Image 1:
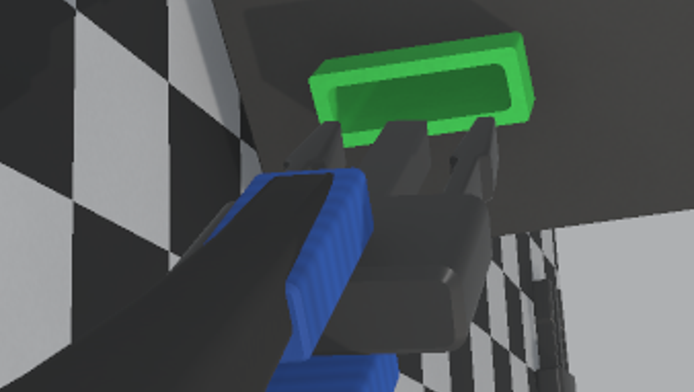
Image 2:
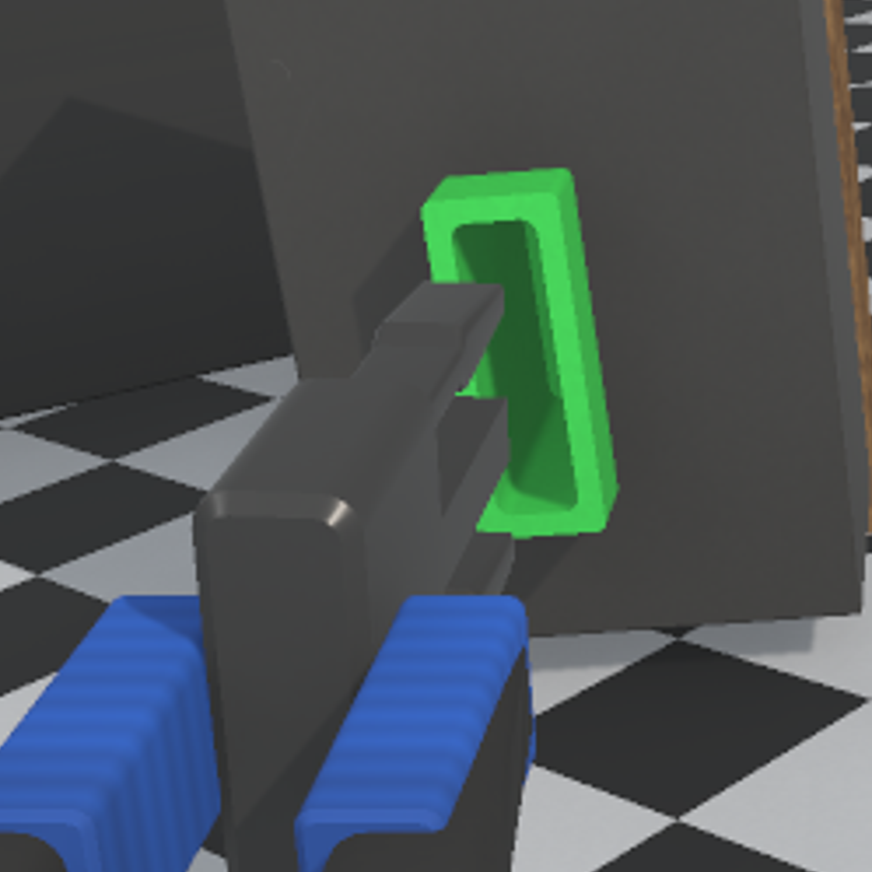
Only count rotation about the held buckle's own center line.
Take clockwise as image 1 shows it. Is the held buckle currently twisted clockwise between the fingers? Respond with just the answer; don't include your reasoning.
yes

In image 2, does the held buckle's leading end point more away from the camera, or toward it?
away

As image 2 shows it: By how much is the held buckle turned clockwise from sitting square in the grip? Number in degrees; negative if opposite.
2
